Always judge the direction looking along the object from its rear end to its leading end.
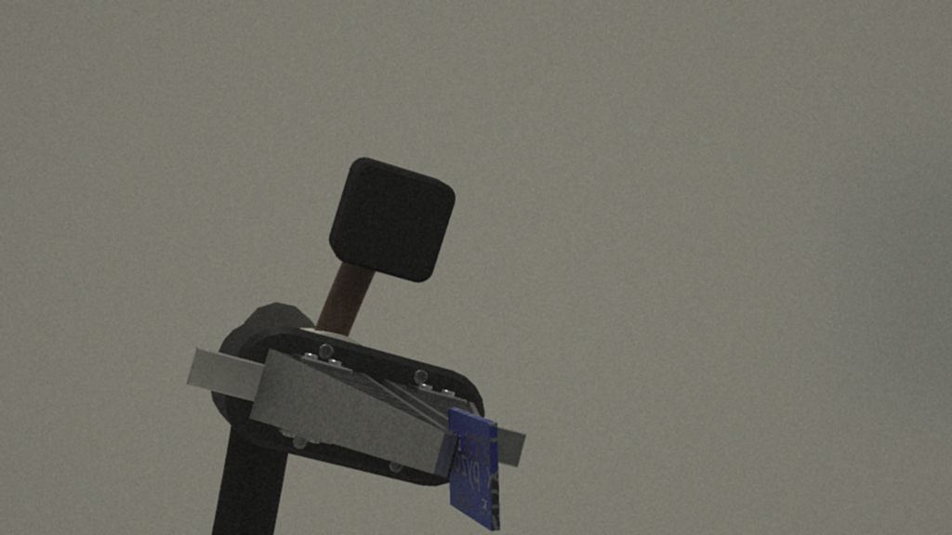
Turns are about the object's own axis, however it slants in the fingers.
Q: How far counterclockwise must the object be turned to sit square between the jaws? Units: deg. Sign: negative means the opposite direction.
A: 18
